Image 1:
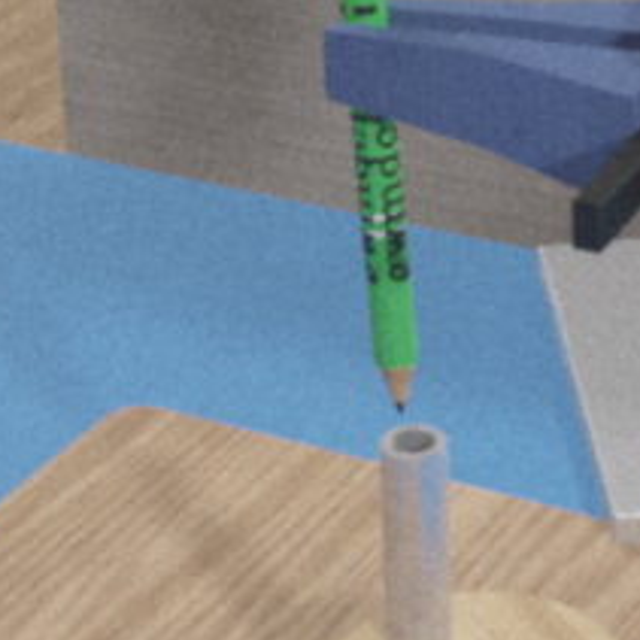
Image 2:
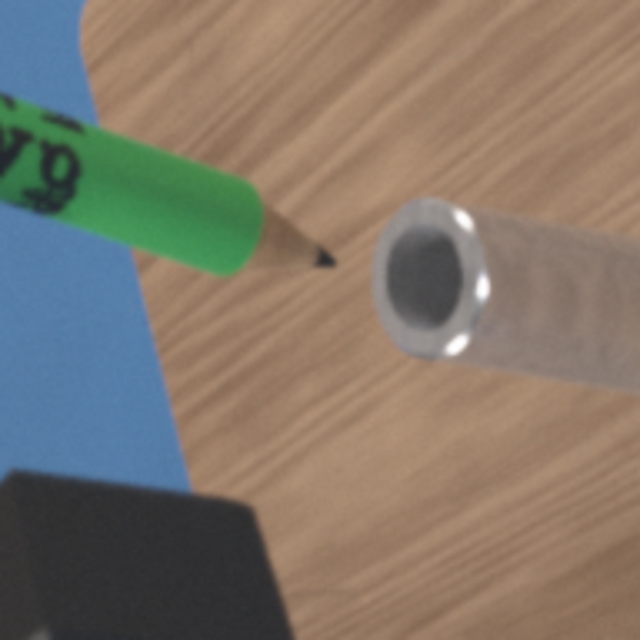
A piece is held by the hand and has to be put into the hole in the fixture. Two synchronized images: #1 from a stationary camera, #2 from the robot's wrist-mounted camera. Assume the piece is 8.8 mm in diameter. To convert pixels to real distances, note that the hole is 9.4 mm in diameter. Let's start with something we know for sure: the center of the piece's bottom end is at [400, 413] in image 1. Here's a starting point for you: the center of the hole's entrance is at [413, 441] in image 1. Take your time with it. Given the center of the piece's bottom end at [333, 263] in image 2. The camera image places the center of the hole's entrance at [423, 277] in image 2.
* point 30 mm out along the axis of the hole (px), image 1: [409, 308]
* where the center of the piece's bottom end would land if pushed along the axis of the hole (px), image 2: [401, 275]
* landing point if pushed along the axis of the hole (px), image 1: [401, 445]
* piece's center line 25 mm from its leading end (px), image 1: [389, 296]
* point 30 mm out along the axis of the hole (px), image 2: [132, 225]
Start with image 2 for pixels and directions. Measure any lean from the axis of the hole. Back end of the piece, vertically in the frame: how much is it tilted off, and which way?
8°, up
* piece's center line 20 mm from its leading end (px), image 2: [145, 197]
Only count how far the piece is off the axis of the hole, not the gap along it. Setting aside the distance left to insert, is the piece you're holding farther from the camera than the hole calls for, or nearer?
Farther
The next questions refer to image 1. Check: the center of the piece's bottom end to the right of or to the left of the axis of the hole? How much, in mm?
2.3 mm left
